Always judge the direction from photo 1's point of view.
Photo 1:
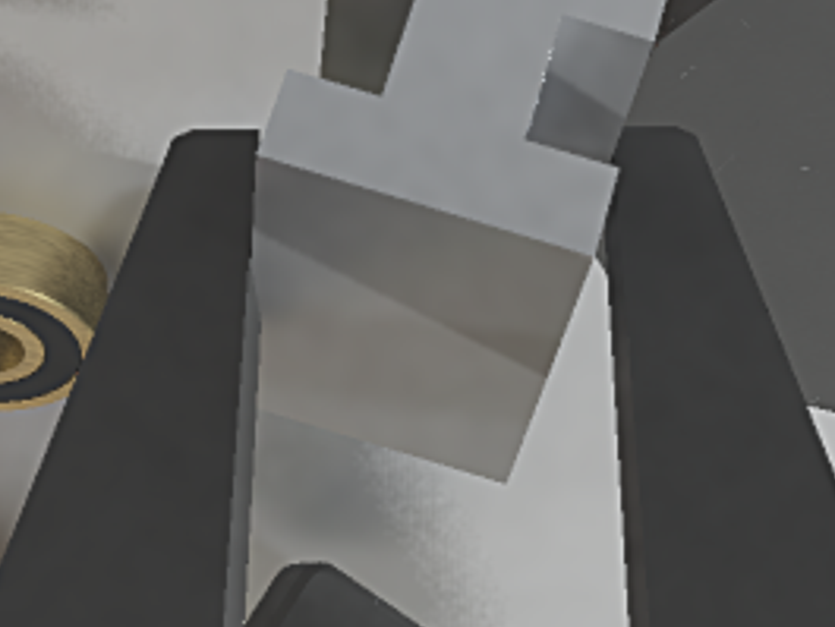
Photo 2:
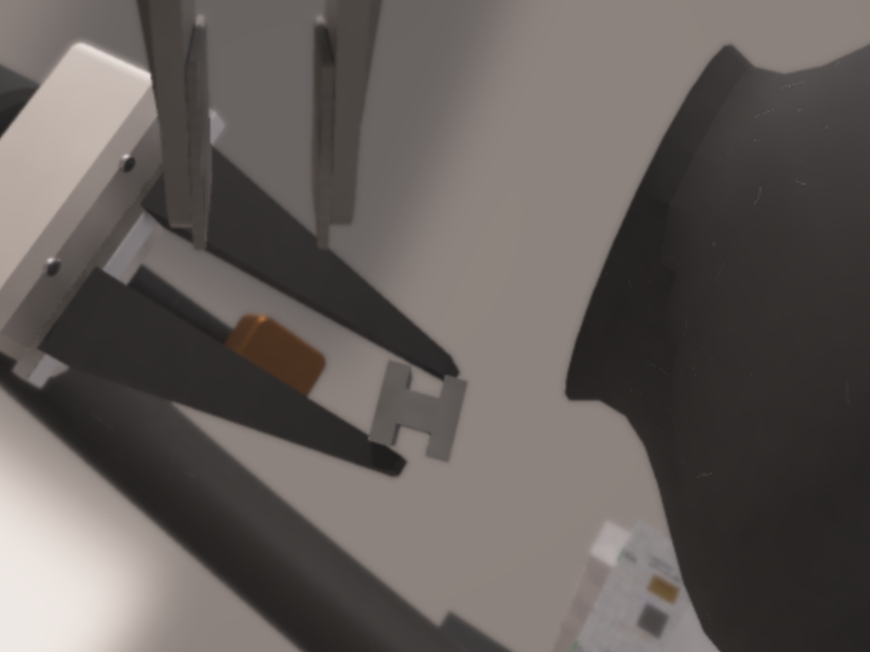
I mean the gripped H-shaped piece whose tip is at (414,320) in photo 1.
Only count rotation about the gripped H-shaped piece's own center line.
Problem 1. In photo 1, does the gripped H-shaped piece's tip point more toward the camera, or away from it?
away
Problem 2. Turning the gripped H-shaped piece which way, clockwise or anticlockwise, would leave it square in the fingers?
anticlockwise
